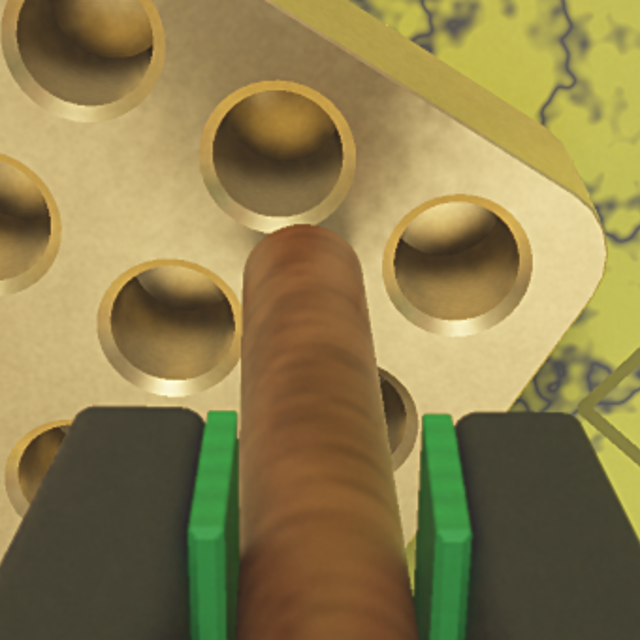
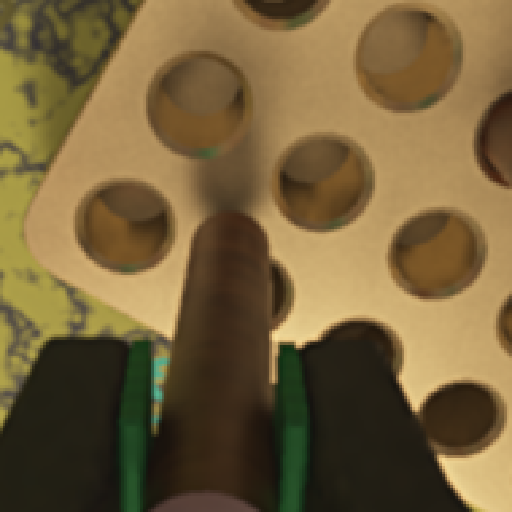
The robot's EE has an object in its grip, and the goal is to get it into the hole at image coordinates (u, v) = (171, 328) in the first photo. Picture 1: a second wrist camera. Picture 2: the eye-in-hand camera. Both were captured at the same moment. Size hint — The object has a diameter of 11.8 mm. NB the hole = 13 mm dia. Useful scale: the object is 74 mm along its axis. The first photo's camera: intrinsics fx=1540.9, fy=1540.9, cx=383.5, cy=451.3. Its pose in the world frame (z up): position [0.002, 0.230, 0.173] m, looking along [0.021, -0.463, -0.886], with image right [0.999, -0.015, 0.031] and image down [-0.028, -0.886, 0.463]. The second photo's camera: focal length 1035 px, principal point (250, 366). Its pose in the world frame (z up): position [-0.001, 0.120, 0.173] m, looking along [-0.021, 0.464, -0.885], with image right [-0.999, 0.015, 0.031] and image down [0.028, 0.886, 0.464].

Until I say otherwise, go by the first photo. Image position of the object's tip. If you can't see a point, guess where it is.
(303, 280)
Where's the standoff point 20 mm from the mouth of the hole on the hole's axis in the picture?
(152, 413)
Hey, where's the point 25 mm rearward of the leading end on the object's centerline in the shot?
(310, 397)
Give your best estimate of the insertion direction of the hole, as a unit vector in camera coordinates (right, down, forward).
[-0.03, -0.46, 0.89]
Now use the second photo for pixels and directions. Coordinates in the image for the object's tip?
(230, 249)
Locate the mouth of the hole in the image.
(322, 183)
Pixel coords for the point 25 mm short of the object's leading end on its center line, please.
(224, 317)
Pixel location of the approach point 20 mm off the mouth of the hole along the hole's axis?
(337, 230)
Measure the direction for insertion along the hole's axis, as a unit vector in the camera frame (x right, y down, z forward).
[-0.03, -0.46, 0.89]
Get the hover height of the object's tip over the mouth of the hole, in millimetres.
6.7 mm
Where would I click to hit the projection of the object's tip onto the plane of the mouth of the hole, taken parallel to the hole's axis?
(229, 233)
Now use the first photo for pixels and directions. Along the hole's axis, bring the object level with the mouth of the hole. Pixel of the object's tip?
(304, 256)
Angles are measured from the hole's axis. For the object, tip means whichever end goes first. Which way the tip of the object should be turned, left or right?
It should be turned to the right.
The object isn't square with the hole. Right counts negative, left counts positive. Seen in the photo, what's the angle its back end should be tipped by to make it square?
3°
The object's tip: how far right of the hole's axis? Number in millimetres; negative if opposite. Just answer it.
12.4
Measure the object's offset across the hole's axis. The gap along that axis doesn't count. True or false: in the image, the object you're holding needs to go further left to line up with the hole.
True
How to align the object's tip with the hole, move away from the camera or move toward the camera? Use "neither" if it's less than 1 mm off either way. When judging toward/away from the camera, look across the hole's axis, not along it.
away
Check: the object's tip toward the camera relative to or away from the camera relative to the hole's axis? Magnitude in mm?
toward, 10.1 mm
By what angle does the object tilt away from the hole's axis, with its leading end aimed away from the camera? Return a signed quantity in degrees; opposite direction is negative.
-1
